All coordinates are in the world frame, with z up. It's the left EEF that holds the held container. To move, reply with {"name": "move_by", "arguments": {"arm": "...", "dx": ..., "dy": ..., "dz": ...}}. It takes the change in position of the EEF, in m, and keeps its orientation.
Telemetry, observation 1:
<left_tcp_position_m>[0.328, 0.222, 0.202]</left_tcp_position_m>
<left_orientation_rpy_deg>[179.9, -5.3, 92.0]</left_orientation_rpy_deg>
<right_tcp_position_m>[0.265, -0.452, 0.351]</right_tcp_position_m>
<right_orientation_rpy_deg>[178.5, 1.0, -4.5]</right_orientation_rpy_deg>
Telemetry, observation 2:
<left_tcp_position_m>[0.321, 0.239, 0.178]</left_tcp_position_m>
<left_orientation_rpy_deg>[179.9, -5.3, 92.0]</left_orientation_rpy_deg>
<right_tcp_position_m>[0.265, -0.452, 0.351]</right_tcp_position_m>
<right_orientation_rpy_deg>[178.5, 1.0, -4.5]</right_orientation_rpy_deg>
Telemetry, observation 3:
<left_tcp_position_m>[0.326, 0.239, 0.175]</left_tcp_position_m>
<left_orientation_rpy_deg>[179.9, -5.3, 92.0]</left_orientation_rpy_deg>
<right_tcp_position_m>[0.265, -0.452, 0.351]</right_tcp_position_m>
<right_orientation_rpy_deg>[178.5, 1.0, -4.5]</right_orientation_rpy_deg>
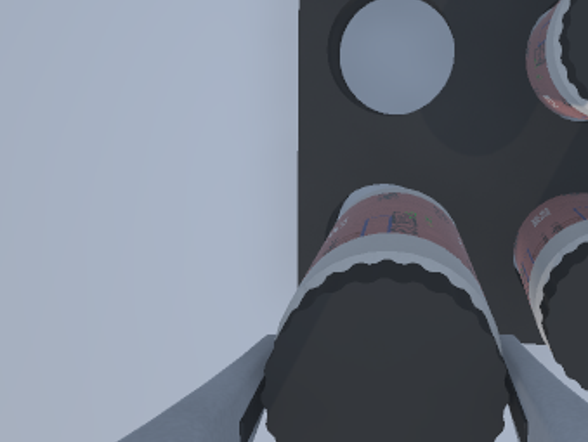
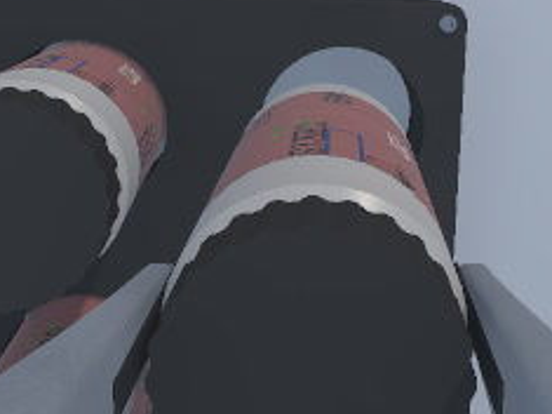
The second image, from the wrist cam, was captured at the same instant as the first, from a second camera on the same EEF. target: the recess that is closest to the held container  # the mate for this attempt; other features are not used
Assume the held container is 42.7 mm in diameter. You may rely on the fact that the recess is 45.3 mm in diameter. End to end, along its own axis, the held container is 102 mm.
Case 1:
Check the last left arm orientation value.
[179.9, -5.3, 92.0]
